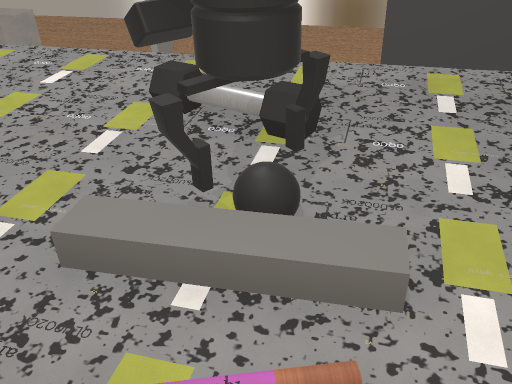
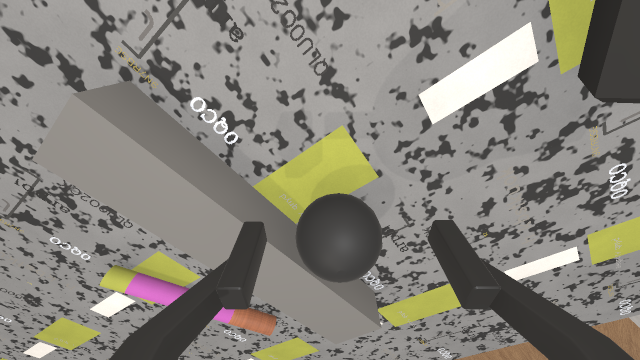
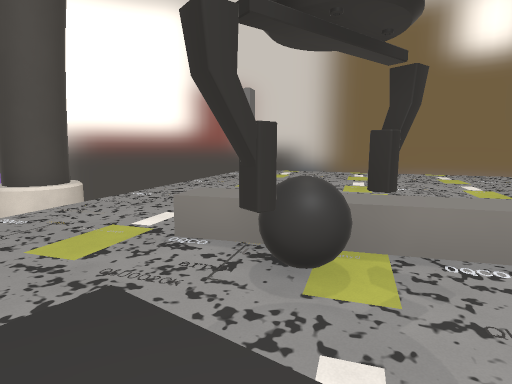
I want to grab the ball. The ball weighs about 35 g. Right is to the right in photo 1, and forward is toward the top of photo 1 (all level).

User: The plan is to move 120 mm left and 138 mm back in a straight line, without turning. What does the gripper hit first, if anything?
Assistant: The ball
